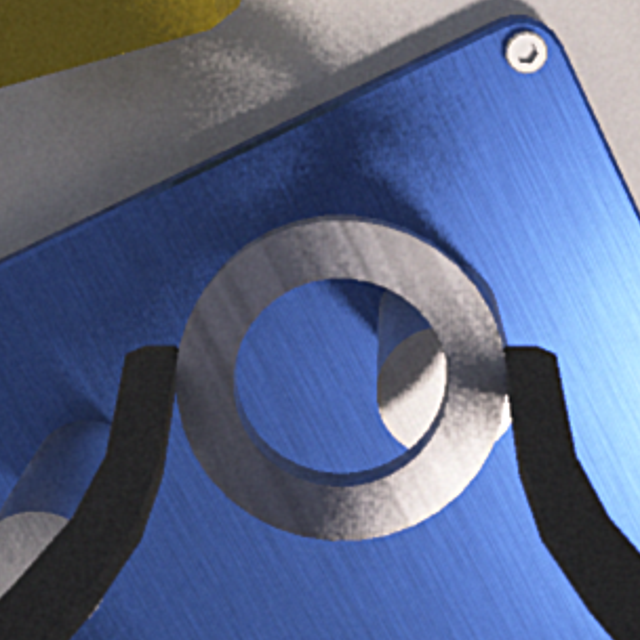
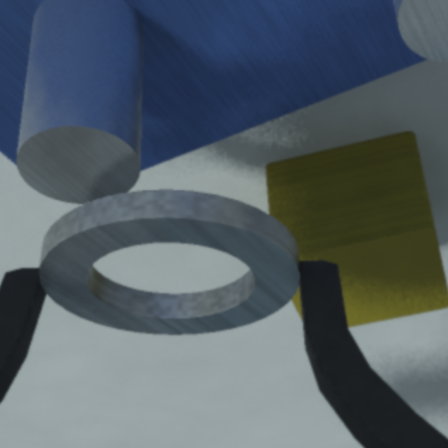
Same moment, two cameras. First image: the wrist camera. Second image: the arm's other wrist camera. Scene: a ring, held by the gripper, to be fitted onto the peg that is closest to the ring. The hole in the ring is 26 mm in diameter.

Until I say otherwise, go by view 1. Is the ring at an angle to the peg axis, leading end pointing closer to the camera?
no
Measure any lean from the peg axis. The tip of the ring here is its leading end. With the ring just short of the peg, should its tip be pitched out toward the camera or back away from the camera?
Out toward the camera
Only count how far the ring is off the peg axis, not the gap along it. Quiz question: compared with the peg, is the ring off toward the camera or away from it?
Toward it
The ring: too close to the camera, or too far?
Too close
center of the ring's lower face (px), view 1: [341, 372]
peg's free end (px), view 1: [447, 393]
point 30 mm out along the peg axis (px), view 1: [458, 496]
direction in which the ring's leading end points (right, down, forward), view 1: [0.00, -0.13, 0.99]
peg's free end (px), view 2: [79, 167]
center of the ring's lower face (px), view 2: [172, 257]
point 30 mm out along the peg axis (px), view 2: [67, 334]
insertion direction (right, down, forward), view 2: [-0.07, -0.83, 0.55]
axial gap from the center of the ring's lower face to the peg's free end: 12.8 mm
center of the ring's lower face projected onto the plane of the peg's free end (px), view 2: [172, 193]
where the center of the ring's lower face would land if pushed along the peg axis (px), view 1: [344, 337]
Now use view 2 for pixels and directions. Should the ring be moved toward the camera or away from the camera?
toward the camera
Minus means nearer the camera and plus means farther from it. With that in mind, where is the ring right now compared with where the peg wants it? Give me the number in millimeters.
+5.6 mm
